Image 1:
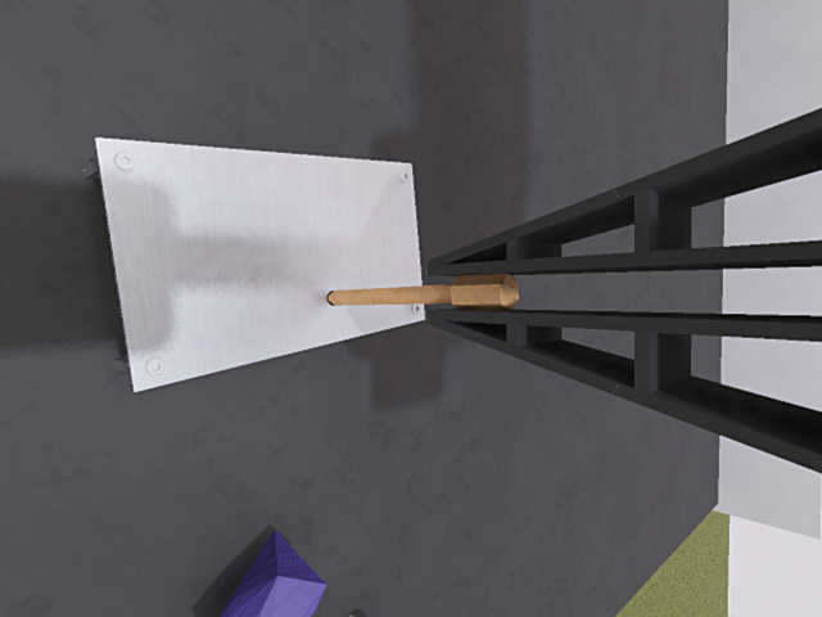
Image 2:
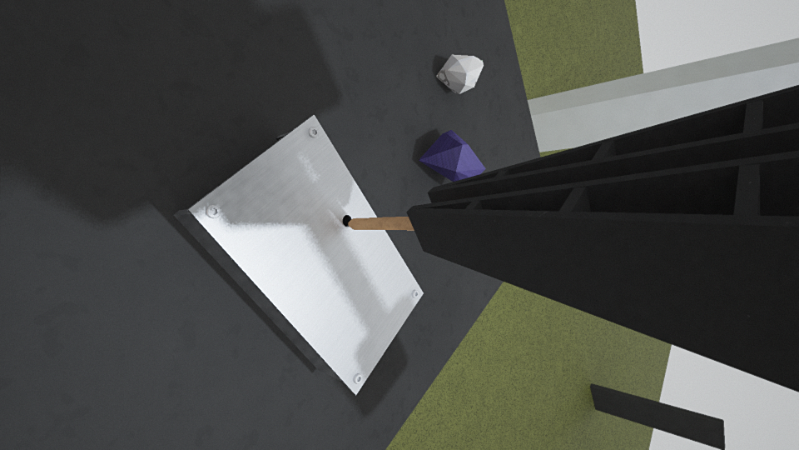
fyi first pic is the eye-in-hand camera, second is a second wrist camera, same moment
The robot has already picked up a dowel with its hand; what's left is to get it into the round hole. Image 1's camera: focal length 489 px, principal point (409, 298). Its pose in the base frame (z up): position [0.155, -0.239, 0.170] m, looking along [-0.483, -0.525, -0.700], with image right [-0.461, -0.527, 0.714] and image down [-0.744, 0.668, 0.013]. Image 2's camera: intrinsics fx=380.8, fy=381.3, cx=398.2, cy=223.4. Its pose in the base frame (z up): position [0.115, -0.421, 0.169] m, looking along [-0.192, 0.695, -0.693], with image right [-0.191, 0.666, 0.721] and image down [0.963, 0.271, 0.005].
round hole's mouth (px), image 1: (333, 298)
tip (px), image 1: (331, 298)
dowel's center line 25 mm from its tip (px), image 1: (381, 296)
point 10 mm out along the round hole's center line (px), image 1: (351, 298)
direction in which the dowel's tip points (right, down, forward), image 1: [-0.74, 0.02, 0.67]
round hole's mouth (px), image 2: (347, 220)
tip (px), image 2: (350, 224)
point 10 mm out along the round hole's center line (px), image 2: (361, 220)
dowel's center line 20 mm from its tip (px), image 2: (378, 223)
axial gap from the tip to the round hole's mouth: 1.1 mm
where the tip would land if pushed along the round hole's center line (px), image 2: (348, 224)
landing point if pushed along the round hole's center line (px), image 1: (329, 298)

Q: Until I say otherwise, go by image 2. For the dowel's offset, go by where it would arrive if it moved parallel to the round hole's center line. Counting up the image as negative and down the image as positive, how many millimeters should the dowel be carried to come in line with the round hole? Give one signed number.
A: -1.5 mm

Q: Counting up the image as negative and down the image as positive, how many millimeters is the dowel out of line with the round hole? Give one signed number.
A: +1.5 mm

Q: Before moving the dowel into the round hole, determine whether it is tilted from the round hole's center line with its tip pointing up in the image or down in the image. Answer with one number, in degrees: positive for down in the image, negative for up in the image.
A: 0.7

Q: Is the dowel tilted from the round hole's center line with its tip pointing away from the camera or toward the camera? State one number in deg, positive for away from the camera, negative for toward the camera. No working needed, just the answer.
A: 2.8

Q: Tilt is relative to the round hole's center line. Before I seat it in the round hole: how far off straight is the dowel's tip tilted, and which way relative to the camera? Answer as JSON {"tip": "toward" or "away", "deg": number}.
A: {"tip": "away", "deg": 2.8}
